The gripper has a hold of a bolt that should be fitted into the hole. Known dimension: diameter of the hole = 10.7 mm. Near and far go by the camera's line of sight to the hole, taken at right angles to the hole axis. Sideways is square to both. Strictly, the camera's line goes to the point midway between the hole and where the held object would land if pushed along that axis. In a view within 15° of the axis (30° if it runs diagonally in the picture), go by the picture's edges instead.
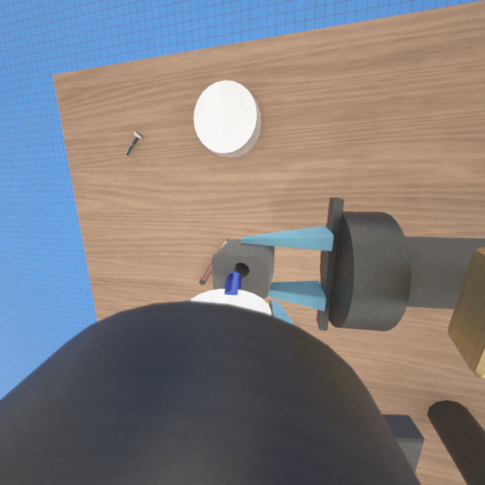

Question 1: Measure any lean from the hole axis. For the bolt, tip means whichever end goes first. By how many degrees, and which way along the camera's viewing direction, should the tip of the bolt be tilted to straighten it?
7° toward the camera
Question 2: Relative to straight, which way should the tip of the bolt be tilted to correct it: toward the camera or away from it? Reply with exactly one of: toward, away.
toward
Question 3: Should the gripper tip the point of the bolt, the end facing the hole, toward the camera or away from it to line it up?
Toward the camera
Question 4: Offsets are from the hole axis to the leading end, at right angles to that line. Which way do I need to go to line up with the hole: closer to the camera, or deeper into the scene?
Closer to the camera.
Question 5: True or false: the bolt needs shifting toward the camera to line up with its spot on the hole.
True
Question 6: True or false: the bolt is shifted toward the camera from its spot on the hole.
False
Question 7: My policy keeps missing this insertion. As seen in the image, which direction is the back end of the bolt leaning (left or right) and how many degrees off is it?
Right, 9 degrees
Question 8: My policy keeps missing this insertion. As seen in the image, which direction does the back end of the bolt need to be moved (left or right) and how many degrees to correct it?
Left, 9 degrees
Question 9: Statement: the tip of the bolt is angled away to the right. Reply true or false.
false
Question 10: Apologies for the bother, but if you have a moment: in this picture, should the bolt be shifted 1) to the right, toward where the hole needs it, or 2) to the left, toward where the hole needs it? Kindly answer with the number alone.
1
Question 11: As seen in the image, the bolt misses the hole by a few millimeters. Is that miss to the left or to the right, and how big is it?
To the left, 1.3 mm
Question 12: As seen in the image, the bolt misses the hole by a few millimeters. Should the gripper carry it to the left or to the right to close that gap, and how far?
To the right, 1.3 mm
